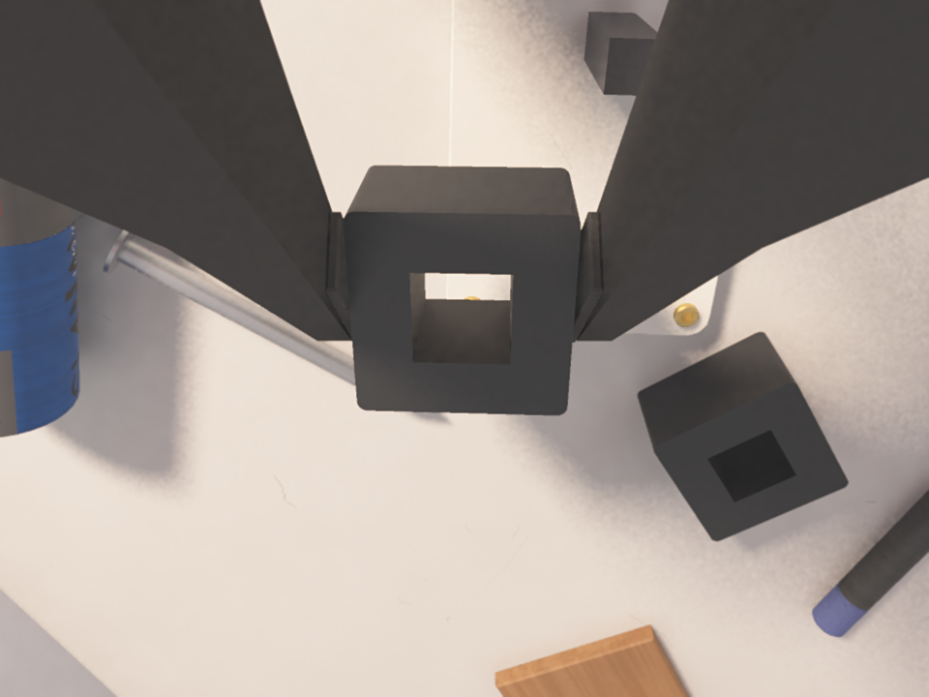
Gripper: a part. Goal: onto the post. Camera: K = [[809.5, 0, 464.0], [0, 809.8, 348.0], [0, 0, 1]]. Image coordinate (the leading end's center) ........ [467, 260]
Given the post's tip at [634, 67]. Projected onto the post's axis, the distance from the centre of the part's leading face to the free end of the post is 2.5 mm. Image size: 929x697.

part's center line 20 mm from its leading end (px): [462, 314]
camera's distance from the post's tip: 13.2 cm
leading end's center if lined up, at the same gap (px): [636, 70]
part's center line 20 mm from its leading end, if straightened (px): [465, 315]
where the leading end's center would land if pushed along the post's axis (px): [468, 254]
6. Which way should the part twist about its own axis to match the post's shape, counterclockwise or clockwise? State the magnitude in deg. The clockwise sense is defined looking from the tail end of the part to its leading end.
clockwise, 2°
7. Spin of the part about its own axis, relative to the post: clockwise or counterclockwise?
counterclockwise
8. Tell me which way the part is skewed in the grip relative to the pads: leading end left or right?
right
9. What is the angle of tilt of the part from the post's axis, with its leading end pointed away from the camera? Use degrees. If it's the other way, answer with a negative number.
1
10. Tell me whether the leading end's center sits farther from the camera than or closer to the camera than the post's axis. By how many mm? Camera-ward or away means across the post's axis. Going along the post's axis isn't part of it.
farther, 23 mm
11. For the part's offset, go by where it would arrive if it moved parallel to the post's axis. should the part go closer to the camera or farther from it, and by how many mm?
closer to the camera, 23 mm
